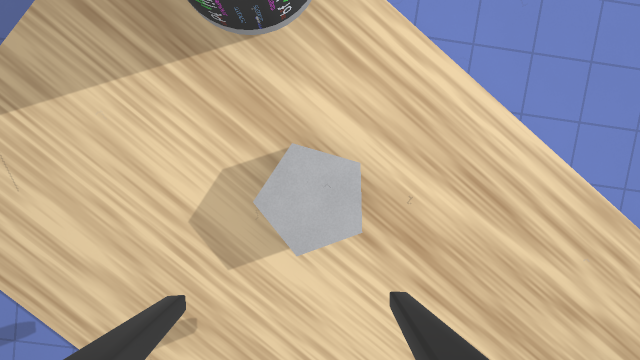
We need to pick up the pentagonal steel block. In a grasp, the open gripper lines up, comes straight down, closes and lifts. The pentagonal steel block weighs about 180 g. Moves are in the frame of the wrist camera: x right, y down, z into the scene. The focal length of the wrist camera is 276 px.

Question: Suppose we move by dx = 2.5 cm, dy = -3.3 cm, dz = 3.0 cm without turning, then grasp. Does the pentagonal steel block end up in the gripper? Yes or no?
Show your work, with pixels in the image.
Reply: Open fingertips: [273, 198] and [427, 197]
Their height above the table: 0.7 cm
Way in: a finger hits the pentagonal steel block at [264, 195].
Answer: No

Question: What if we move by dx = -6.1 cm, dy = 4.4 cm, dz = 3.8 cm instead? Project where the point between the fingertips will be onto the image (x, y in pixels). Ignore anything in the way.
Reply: [169, 358]
